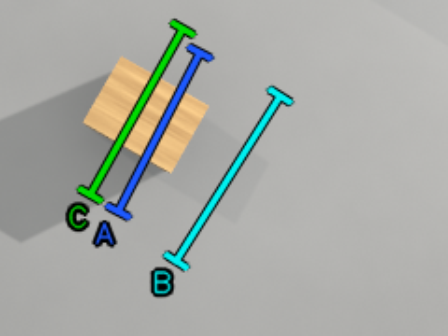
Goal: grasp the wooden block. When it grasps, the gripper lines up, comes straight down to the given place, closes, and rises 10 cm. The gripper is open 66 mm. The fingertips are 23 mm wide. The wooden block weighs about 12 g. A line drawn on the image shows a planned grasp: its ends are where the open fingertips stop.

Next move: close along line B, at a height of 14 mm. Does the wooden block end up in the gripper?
No.
